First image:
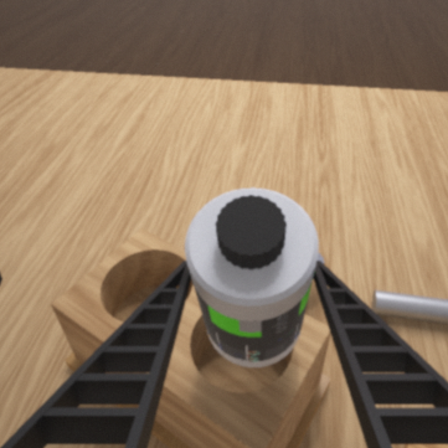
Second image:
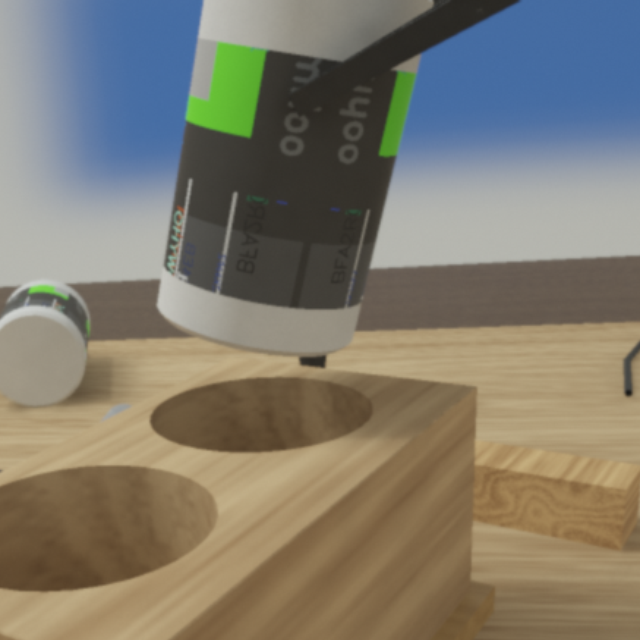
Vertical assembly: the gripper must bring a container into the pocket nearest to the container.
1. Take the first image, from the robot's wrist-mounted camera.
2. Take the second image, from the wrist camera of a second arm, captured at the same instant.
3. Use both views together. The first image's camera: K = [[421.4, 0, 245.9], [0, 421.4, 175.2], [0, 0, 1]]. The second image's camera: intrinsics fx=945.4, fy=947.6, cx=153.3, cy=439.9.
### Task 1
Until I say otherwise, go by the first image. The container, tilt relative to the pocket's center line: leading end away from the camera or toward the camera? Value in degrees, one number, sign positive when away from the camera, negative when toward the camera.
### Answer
+14
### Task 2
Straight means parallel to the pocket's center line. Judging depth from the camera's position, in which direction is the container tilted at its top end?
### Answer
Toward the camera's position
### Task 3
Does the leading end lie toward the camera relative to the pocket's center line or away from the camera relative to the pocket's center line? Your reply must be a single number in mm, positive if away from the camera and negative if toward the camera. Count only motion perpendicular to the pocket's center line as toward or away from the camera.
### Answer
0
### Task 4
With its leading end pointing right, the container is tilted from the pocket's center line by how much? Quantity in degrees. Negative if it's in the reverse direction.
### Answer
+1
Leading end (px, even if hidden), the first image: [253, 317]
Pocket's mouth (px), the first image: [241, 340]
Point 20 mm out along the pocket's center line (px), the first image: [241, 321]
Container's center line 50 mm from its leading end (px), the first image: [252, 280]
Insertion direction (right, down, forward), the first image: [0.00, 0.79, 0.61]
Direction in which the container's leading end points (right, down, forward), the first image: [0.03, 0.63, 0.78]
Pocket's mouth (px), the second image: [259, 410]
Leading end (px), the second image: [253, 325]
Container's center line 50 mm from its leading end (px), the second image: [288, 145]
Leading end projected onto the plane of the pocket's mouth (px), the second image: [257, 402]
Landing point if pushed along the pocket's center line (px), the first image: [253, 339]
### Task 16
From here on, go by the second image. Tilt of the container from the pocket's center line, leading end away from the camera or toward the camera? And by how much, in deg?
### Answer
Away, 1°
